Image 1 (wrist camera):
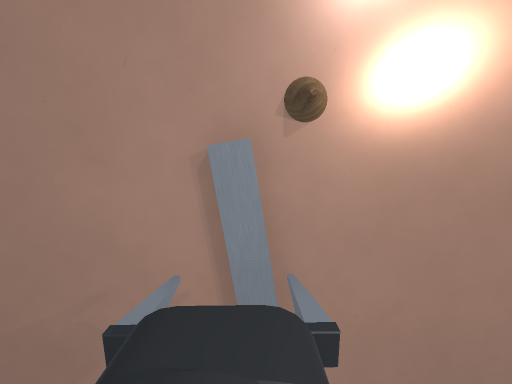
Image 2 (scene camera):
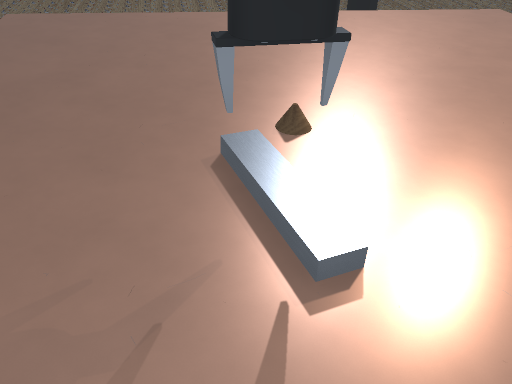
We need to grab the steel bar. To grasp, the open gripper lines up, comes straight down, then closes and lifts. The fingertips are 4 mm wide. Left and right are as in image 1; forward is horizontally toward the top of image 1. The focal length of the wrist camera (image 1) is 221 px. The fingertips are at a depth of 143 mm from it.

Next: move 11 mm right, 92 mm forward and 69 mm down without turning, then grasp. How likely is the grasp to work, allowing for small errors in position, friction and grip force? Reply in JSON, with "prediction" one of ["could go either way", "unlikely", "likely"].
{"prediction": "unlikely"}

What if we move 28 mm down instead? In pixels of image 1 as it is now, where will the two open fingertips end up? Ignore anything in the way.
(192, 258) and (281, 257)

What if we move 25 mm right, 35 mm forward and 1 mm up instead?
(217, 225) and (329, 224)

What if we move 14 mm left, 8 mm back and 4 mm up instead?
(157, 293) and (266, 291)

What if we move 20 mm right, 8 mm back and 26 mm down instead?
(218, 268) and (308, 267)
